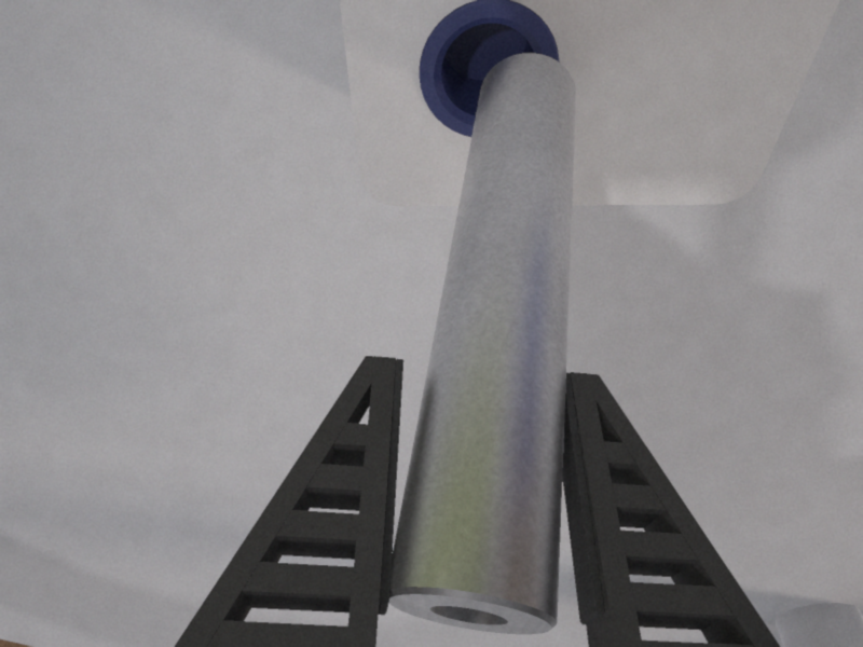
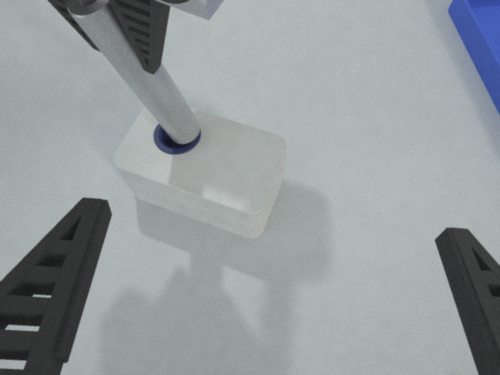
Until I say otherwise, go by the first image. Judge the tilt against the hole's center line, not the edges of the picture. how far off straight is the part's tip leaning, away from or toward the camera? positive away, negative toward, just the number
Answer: -6.0°

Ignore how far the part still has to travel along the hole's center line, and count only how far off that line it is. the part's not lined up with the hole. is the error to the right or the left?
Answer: to the right

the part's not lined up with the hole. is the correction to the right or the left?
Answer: to the left

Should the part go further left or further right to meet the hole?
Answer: left

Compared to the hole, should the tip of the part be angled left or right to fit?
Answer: Left.

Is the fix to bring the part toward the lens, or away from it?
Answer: Toward the lens, 2.3 mm.

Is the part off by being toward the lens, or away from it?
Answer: Away from the lens, 2.3 mm.
